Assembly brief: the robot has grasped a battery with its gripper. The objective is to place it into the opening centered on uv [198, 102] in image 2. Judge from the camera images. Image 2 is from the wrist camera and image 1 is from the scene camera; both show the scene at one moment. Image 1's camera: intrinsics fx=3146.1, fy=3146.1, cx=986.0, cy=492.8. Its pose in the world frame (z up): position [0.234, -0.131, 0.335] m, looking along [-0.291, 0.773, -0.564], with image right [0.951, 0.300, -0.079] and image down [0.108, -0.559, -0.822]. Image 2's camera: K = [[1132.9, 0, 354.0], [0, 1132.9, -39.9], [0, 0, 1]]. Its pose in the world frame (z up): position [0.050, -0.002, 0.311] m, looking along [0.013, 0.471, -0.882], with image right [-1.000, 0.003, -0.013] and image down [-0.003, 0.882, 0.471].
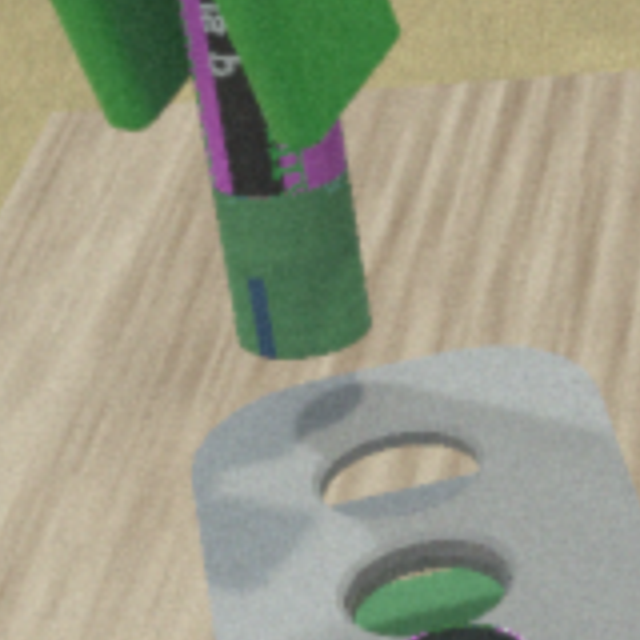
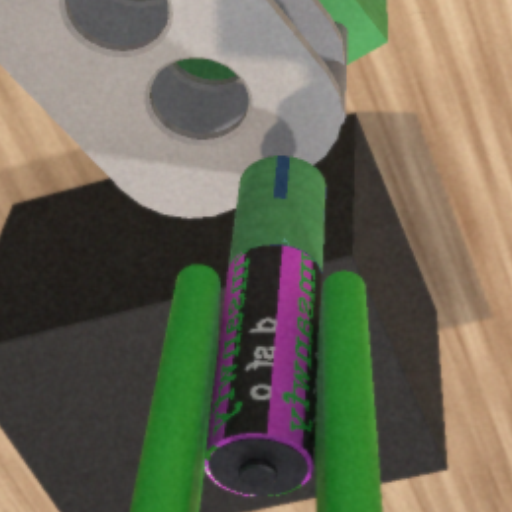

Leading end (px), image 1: [305, 333]
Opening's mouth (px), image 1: [398, 469]
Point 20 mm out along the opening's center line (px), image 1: [362, 306]
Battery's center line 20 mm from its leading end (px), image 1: [277, 161]
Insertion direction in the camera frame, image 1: [0.08, 0.82, 0.56]
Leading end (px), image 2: [282, 185]
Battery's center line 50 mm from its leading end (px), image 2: [258, 468]
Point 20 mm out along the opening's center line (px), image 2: [181, 178]
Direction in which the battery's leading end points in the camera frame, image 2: [0.01, -0.57, 0.82]
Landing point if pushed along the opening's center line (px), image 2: [286, 151]
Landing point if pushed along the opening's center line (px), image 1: [321, 402]
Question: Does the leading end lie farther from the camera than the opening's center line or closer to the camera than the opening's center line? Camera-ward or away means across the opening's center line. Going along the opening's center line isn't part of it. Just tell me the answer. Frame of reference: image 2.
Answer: Farther
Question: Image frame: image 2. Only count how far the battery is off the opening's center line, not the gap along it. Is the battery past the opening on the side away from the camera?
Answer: Yes
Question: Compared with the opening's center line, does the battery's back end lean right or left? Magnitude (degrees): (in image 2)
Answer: Right, 1°
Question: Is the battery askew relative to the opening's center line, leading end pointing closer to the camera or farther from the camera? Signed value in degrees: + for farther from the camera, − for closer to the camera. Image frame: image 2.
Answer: -6
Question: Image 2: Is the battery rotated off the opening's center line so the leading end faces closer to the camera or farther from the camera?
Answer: Closer
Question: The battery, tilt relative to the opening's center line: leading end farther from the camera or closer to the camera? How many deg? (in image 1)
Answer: Closer, 6°
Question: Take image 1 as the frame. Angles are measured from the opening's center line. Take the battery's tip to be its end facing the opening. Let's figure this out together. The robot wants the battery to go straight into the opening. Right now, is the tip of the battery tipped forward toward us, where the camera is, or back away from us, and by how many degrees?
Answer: Forward toward us, 6 degrees.
